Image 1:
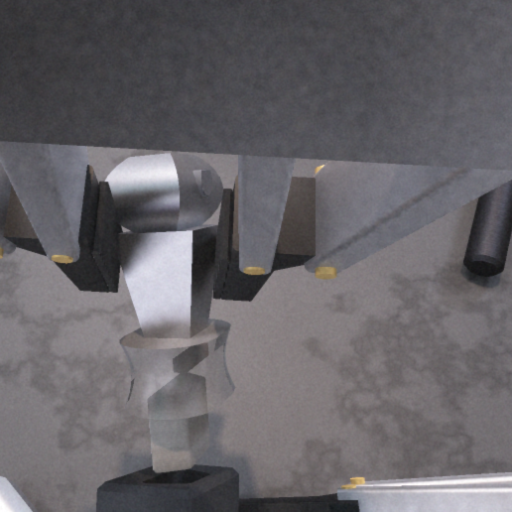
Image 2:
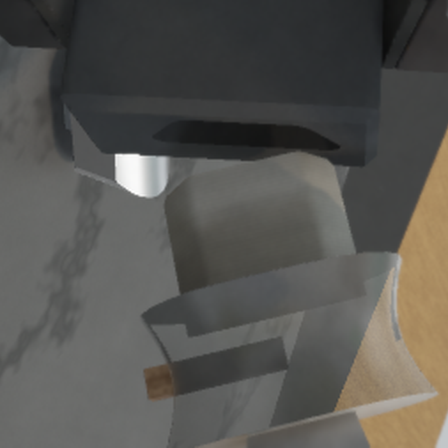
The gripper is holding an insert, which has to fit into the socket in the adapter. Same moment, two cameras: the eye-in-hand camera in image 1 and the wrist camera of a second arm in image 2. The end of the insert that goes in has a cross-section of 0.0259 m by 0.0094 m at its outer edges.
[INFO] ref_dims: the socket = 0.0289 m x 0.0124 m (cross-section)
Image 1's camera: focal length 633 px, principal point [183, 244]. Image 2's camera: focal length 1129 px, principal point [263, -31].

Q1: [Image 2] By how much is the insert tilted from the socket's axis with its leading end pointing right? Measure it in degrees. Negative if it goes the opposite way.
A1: -17
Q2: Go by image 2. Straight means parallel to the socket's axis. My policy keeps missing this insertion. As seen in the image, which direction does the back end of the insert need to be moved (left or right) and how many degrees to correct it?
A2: Left, 17 degrees
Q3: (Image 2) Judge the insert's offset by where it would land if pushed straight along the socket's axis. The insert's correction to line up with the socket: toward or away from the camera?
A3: Away
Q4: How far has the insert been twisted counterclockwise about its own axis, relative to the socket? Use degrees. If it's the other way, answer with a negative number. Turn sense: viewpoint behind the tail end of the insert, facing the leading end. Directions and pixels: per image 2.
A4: -1
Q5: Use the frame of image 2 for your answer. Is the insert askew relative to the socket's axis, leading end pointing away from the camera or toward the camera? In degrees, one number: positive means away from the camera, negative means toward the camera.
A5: 2
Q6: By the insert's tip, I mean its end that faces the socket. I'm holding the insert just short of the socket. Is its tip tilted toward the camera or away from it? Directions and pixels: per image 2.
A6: Away from the camera.
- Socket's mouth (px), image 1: [180, 476]
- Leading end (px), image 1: [185, 455]
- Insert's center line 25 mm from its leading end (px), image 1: [179, 368]
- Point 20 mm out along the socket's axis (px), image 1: [182, 404]
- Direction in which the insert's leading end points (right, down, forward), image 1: [0.07, 0.99, 0.08]
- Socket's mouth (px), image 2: [243, 134]
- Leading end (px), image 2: [245, 171]
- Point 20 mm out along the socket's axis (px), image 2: [232, 271]
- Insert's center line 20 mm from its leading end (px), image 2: [276, 310]
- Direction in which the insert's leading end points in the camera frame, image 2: [-0.22, -0.88, 0.43]
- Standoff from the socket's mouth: 6.0 mm
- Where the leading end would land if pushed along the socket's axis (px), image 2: [249, 131]
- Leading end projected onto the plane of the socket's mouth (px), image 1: [185, 477]
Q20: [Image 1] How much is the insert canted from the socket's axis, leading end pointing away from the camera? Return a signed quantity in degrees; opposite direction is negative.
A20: 16
